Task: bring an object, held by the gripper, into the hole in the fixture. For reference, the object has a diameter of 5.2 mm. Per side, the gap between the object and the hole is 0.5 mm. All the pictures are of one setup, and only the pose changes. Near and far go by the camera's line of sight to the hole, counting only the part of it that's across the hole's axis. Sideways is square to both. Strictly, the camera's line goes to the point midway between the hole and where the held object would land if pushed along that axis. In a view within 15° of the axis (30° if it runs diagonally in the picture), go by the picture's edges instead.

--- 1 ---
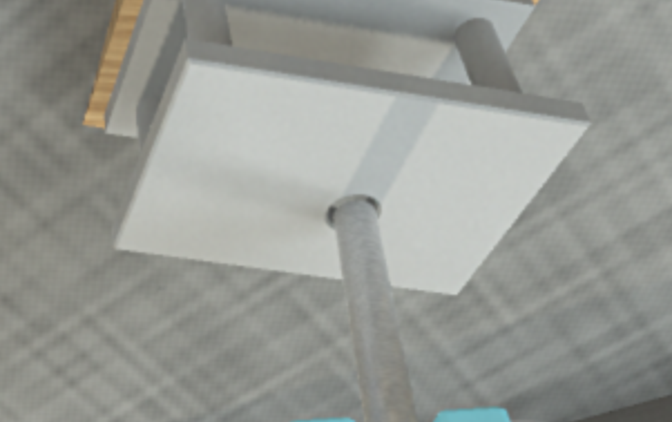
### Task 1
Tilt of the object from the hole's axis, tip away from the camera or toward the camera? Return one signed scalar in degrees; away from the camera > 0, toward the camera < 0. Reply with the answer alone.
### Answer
9.0

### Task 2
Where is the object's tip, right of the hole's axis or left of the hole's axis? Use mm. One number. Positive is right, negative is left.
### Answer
0.1

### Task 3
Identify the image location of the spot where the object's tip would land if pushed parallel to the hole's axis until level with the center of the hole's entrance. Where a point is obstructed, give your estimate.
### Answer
(353,213)

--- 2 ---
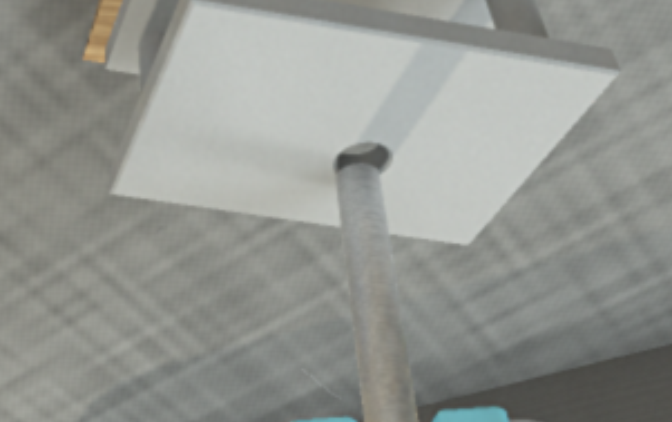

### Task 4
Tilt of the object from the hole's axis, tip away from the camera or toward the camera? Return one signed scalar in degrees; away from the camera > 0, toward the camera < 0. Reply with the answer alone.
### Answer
3.1

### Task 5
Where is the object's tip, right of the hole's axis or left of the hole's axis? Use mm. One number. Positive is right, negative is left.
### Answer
-1.0

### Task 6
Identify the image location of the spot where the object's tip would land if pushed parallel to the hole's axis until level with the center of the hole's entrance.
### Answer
(357,175)

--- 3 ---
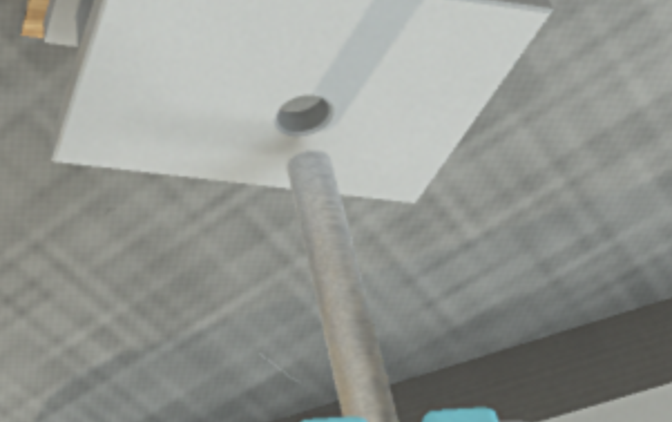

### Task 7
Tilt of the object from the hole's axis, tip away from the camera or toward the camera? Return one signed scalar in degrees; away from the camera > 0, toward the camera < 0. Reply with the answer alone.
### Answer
-4.5

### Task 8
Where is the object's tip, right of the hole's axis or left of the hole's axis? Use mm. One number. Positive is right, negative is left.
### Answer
-0.8

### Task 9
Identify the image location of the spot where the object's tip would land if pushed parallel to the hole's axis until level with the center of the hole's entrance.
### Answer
(303,142)
